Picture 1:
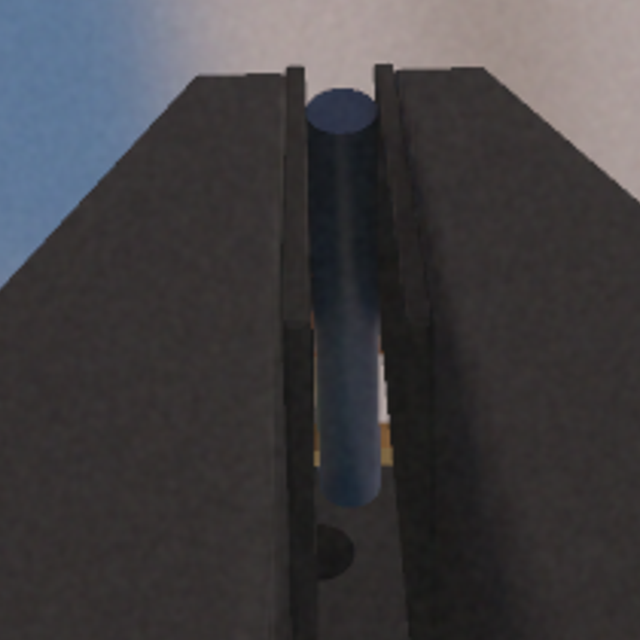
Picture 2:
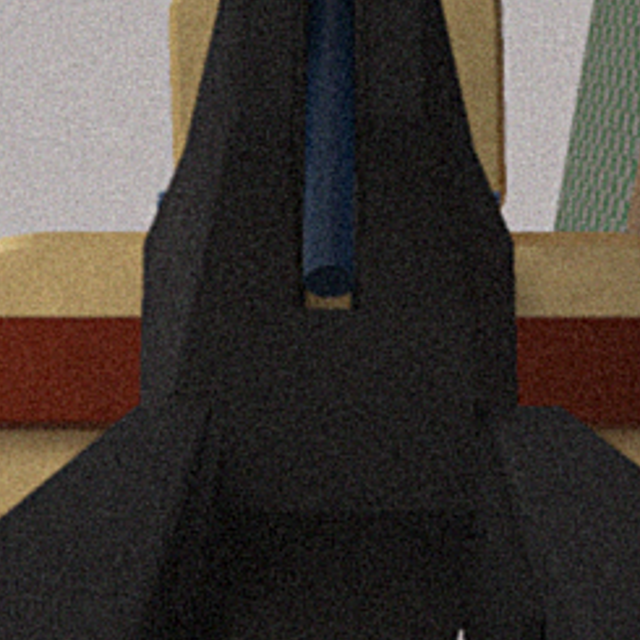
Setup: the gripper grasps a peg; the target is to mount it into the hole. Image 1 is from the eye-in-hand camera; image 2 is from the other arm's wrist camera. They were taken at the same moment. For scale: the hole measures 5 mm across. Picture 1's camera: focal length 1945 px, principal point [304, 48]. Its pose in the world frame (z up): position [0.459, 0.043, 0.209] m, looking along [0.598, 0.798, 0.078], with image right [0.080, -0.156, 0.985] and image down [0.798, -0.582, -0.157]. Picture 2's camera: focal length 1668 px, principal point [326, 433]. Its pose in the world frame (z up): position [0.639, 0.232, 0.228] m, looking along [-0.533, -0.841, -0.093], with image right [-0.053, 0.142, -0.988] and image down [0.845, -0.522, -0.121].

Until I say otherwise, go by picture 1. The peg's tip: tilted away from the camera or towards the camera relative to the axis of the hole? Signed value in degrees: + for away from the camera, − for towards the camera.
1

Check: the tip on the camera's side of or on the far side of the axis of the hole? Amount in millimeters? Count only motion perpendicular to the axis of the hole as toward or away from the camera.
Camera's side, 3 mm

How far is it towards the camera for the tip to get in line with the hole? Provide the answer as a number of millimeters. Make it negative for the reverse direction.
-3

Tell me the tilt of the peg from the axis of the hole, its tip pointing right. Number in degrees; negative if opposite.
0

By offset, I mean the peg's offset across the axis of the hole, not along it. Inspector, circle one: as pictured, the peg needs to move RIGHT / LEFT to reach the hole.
Left

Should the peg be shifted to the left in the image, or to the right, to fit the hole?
It should be shifted to the left.
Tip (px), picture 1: [350, 483]
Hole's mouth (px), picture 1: [319, 552]
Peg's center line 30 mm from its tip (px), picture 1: [342, 142]
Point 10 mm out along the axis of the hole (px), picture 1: [316, 456]
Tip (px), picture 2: [330, 282]
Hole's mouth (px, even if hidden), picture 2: [360, 372]
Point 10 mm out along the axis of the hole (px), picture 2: [359, 263]
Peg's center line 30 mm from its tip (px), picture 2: [331, 10]
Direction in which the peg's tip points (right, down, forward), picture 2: [0.00, 0.84, -0.54]
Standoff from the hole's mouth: 10 mm
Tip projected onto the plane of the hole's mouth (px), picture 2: [330, 392]
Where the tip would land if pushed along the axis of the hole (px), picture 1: [352, 581]

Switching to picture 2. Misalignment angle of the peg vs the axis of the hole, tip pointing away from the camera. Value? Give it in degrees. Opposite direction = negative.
-1
